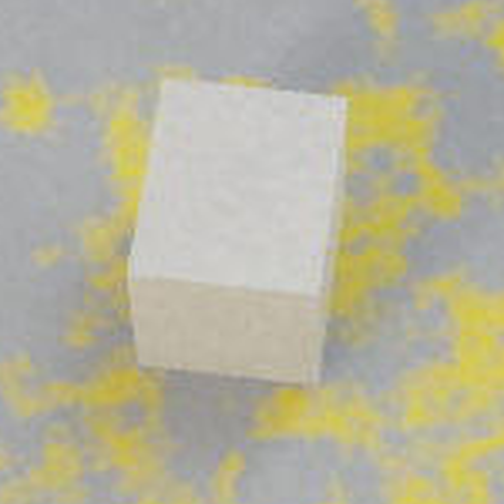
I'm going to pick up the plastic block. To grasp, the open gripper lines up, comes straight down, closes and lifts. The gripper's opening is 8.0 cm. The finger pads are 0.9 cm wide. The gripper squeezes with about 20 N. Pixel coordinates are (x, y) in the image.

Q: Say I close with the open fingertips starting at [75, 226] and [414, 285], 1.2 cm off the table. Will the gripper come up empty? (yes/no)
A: no
